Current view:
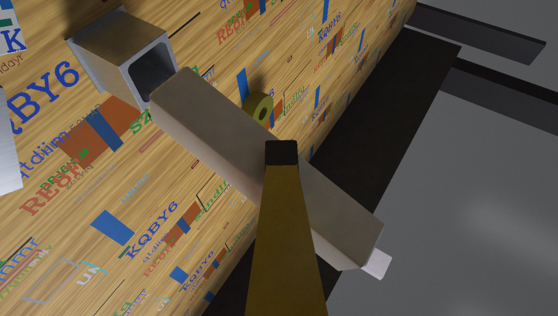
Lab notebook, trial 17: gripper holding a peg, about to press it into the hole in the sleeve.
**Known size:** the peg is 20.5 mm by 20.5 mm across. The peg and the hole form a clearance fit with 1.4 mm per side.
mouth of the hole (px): [154, 73]
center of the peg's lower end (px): [167, 93]
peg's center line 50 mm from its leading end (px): [266, 172]
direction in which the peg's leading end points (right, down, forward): [-0.78, -0.63, -0.01]
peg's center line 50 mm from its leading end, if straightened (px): [272, 149]
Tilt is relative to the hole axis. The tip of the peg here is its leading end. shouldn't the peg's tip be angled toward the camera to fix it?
no
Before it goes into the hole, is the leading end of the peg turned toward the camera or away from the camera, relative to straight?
toward
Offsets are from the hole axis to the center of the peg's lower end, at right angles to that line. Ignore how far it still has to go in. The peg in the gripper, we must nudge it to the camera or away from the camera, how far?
Away from the camera, 19.8 mm.
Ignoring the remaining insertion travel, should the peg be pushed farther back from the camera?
Yes.
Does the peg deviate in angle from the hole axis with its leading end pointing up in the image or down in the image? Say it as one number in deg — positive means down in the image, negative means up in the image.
-11
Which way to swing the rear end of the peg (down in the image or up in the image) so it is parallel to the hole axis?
up
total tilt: 21°
